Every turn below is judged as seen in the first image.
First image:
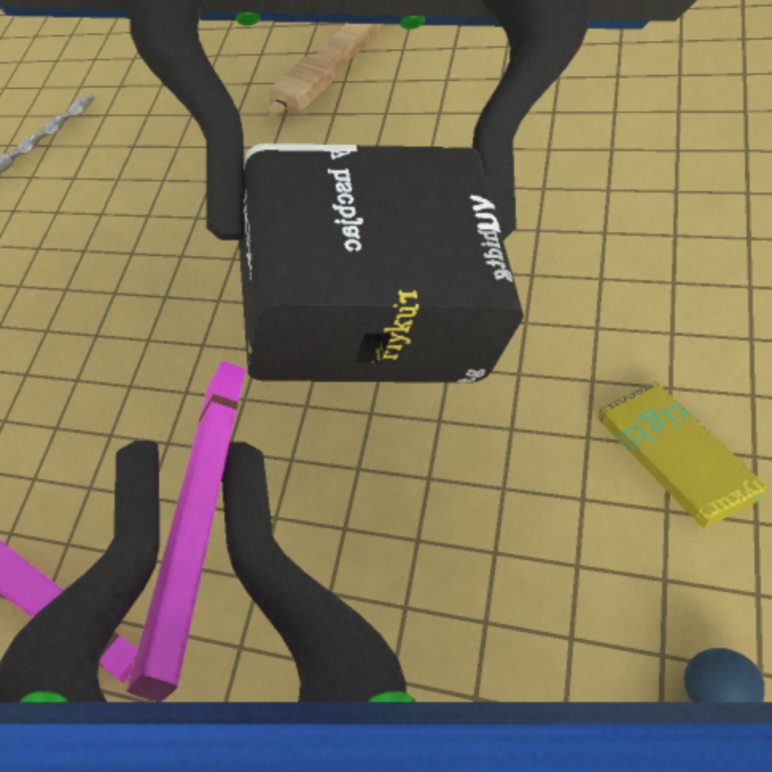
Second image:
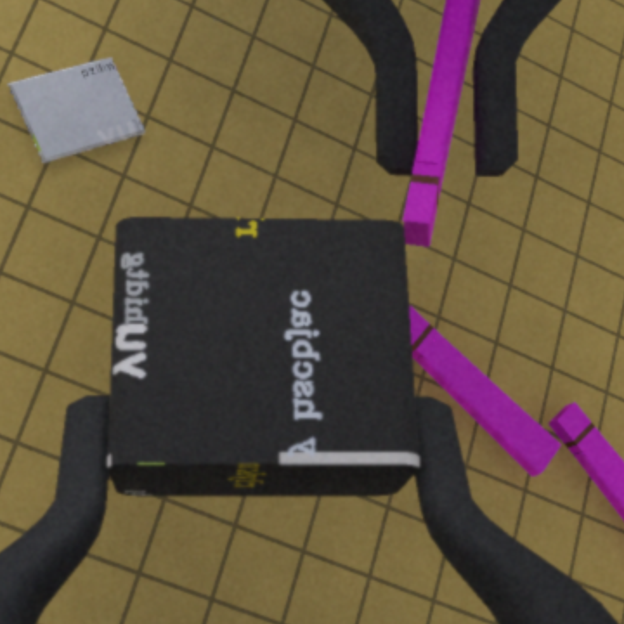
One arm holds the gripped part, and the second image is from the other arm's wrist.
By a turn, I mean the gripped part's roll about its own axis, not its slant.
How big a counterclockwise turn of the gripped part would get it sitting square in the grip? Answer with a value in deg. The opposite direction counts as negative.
12.3
